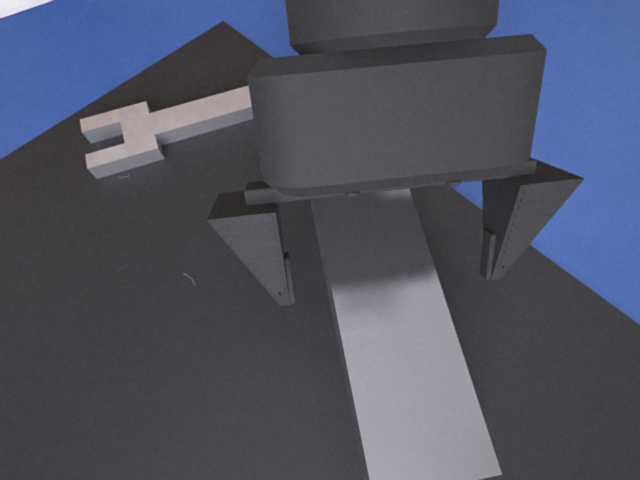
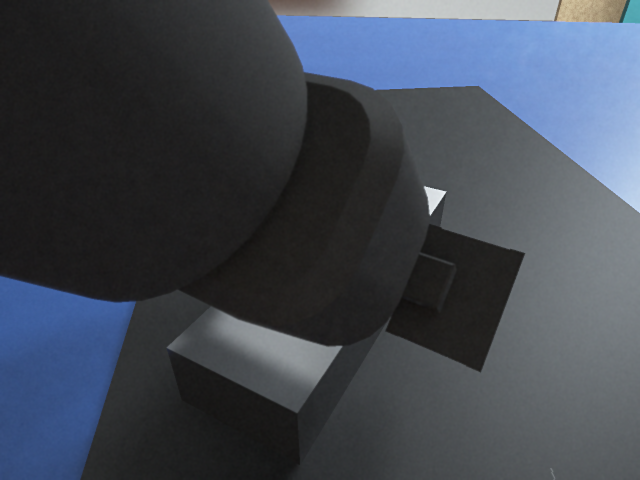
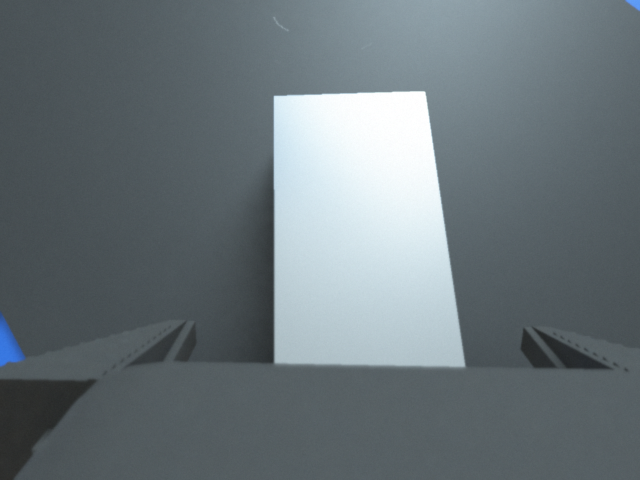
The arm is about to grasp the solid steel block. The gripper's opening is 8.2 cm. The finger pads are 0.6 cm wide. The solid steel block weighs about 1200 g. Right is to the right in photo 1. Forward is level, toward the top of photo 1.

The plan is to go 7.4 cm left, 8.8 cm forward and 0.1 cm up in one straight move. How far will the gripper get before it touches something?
About 4.0 cm
